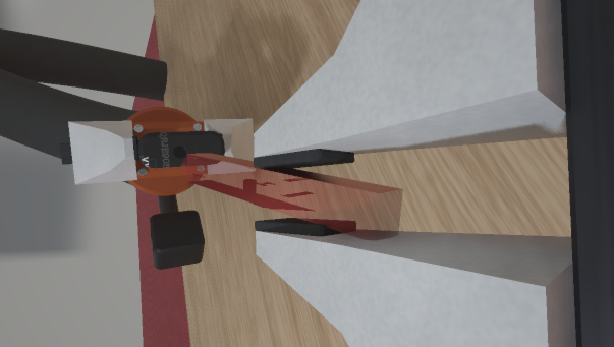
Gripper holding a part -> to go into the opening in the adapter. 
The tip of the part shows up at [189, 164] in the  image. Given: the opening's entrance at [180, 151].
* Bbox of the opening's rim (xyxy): [173, 145, 186, 158]
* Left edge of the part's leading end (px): [181, 165]
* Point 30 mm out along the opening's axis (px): [189, 150]
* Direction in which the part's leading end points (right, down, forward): [-0.68, -0.16, 0.71]
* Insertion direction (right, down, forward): [-0.39, -0.06, 0.92]
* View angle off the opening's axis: 6°
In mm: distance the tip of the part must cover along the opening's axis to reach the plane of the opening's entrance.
Unclear from nearly end-on: roughly 51 to 68 mm. A look from the side would help.
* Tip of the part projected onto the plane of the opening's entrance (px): [171, 163]
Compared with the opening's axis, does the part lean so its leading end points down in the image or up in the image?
Up
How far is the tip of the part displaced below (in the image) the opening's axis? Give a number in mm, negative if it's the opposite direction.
5
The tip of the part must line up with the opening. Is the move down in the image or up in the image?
Up
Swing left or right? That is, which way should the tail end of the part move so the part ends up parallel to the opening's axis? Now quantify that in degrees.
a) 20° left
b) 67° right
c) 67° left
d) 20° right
a
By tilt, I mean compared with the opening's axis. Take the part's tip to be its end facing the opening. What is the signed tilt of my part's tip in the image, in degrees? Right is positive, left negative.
-20°
